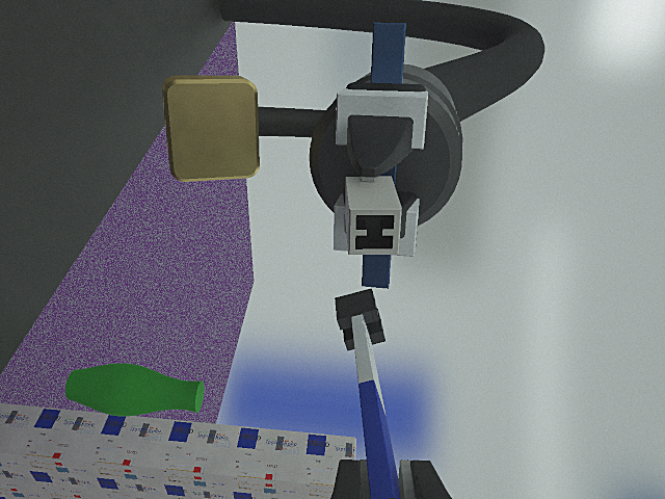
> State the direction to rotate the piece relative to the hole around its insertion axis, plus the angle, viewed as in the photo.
clockwise, 16°
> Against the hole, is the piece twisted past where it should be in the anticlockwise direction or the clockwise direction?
anticlockwise
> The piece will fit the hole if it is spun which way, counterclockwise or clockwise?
clockwise
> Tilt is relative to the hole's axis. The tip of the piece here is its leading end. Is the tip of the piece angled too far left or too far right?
Too far left
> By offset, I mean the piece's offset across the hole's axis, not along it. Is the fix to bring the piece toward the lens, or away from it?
Toward the lens, 6.7 mm.
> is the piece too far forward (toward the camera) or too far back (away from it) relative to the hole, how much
too far back, 6.7 mm
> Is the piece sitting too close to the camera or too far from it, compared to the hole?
Too far
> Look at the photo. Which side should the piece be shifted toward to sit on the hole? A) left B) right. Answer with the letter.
B
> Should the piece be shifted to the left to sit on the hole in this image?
No
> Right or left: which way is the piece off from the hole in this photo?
It's off to the left.
